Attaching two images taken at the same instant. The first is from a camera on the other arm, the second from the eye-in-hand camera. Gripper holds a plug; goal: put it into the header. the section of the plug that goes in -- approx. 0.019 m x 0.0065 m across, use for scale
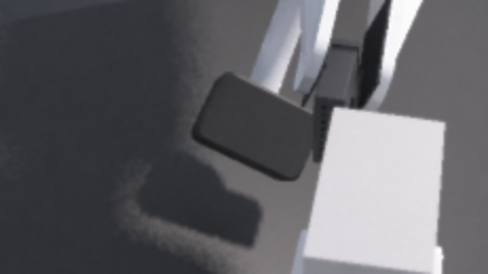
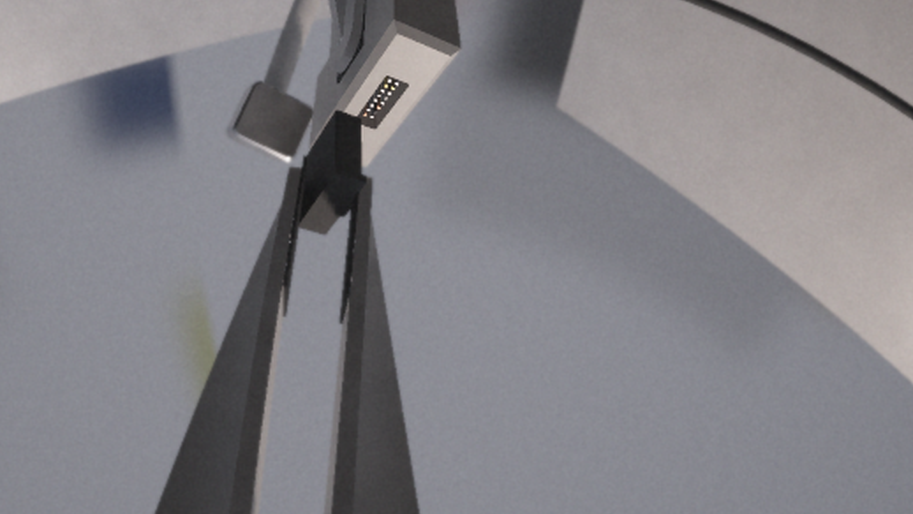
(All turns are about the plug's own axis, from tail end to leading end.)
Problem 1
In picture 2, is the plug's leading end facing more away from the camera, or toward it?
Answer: away
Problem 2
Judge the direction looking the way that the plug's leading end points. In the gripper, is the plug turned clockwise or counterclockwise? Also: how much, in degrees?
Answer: clockwise, 20 deg
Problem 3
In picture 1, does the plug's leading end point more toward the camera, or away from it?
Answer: toward
